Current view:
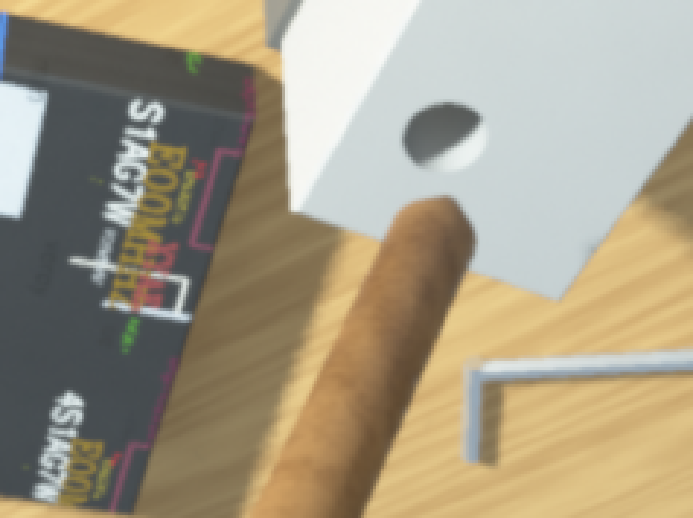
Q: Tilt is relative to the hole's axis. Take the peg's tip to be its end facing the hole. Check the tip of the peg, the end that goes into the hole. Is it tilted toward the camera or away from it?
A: Away from it

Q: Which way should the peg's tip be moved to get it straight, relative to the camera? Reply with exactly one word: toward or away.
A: toward

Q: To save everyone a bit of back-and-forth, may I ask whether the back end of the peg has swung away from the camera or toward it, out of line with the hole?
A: Toward

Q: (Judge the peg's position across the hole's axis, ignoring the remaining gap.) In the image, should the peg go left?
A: No

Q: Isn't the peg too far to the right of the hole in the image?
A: No

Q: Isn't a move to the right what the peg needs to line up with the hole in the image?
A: Yes

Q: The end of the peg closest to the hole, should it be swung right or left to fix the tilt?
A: It should be swung left.

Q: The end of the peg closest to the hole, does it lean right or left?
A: It leans right.

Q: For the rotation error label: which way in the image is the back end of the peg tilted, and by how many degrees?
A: Left, 20°
